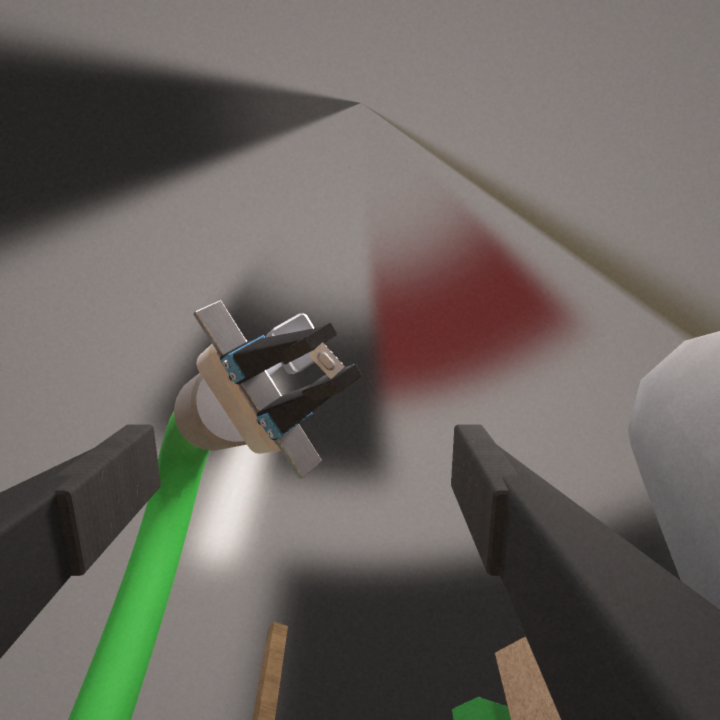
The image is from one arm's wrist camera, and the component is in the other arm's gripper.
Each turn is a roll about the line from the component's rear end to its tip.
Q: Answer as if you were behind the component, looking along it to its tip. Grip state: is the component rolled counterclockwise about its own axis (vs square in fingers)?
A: No
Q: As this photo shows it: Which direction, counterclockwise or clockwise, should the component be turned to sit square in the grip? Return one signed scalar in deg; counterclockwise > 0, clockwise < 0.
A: -11
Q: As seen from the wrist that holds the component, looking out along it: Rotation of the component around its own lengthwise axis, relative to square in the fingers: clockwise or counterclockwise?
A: Clockwise
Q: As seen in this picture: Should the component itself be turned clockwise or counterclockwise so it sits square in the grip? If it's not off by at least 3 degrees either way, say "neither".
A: Clockwise
